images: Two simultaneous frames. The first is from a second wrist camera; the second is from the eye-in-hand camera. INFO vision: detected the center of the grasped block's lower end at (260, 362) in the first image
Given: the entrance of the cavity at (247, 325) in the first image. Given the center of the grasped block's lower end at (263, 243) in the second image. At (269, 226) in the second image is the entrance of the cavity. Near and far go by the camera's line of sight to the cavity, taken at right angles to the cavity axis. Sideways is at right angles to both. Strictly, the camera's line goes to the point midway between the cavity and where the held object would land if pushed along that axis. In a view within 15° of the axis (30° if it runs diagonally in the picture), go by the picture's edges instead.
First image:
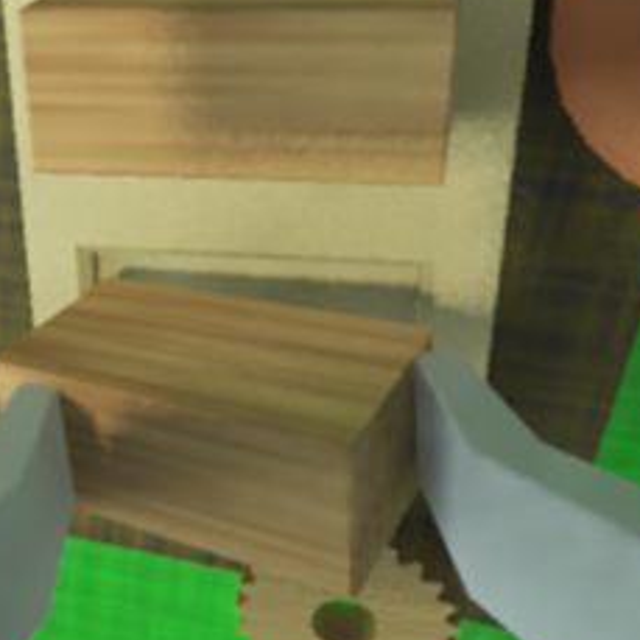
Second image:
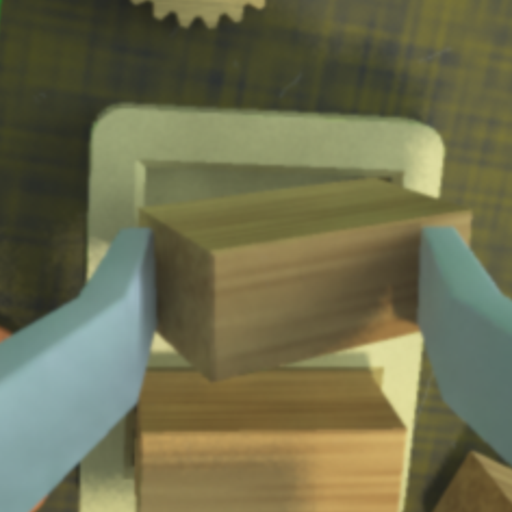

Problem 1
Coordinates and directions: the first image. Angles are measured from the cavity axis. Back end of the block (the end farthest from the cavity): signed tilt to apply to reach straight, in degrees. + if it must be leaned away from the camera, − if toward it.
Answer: -3.7°

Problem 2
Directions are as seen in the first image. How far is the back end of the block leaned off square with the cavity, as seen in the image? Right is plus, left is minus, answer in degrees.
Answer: -19.7°

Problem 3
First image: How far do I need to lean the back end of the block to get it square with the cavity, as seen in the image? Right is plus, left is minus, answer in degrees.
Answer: 19.7°

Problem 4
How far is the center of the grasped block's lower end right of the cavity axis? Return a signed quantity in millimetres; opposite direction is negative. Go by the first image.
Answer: 3

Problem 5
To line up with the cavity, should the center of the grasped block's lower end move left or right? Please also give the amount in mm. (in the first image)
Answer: Left, 3 mm

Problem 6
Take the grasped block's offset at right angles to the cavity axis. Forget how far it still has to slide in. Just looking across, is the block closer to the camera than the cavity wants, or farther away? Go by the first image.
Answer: closer

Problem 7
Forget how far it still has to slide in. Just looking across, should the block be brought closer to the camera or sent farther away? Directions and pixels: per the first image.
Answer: farther away

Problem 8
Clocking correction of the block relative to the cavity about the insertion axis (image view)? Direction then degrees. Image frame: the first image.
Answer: CW 4.3 deg

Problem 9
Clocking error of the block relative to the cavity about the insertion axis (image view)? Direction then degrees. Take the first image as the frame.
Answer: CCW 4.3 deg
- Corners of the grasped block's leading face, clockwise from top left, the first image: (113, 279), (430, 329), (429, 458), (127, 388)
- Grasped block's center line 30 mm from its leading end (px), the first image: (159, 468)
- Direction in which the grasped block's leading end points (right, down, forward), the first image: [0.54, -0.37, 0.75]
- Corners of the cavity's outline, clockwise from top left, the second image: (145, 169), (394, 179), (384, 278), (141, 274)
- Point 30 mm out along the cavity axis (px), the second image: (297, 268)
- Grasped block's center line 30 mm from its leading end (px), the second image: (349, 289)
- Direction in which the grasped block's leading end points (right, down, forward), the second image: [-0.49, -0.20, 0.85]
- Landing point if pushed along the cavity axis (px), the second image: (254, 227)
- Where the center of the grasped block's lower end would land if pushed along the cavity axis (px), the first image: (267, 324)
